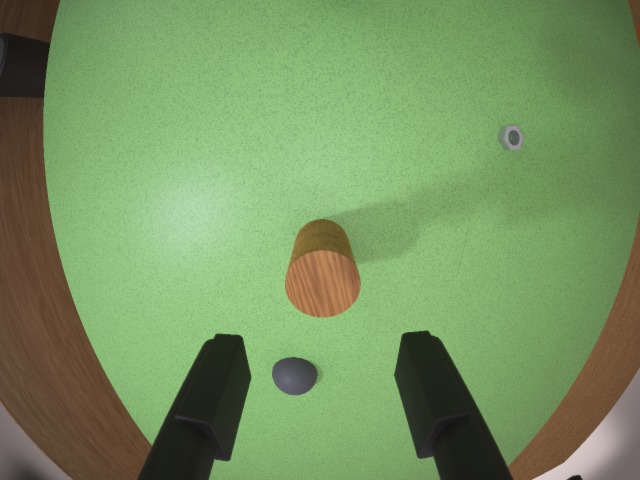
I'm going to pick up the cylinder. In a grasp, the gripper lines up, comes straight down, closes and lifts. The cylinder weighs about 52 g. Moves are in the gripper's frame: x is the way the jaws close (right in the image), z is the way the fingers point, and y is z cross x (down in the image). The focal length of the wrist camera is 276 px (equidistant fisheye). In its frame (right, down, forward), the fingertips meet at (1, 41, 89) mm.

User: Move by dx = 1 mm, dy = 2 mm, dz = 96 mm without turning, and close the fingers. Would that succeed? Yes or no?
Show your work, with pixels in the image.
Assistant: Open fingertips: (282, 261) and (362, 259)
Their height above the table: 30 mm
Way in: clear.
The fingers overlap it by 36 mm from their tips.
Width at the pads: 40 mm
Once gripped, the pads press on it head-on.
Weight: about 52 g
Center of mass: (322, 262), 0 mm horizontally from the middle of where it's gripped
The pads can hold that.
Answer: Yes
